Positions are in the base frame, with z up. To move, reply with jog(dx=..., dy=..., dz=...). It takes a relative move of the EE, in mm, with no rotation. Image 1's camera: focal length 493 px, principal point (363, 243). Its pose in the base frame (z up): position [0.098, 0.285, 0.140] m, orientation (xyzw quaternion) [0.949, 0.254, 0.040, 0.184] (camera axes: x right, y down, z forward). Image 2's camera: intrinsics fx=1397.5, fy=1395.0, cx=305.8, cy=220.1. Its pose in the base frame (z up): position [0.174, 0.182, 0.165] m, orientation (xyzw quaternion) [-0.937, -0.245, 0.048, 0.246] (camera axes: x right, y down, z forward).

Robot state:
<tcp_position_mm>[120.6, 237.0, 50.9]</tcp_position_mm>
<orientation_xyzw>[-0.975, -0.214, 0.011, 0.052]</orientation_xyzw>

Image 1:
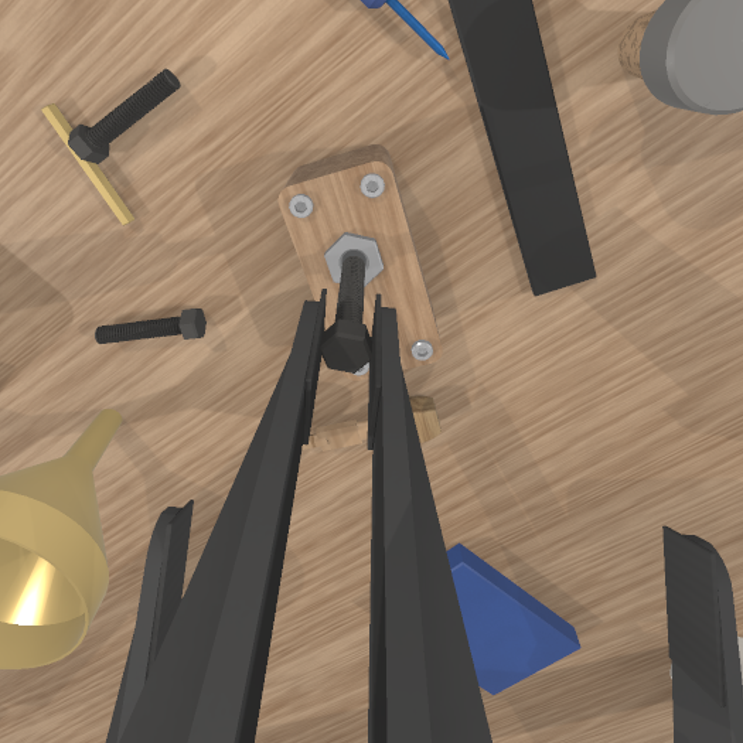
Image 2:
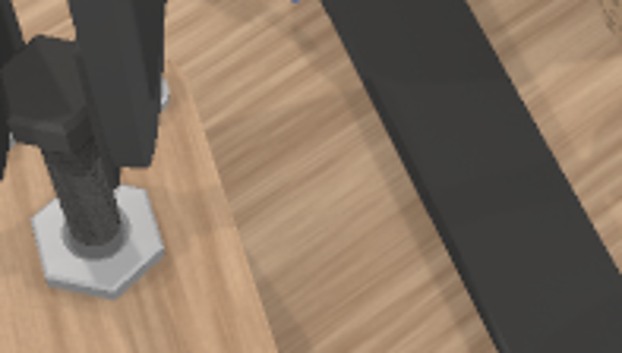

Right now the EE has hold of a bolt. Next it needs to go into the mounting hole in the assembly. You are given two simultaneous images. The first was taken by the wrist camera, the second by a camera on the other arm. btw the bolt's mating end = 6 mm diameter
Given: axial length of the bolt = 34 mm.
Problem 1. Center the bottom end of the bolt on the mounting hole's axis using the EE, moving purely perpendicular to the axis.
jog(dx=0.0, dy=0.0, dz=0.0)
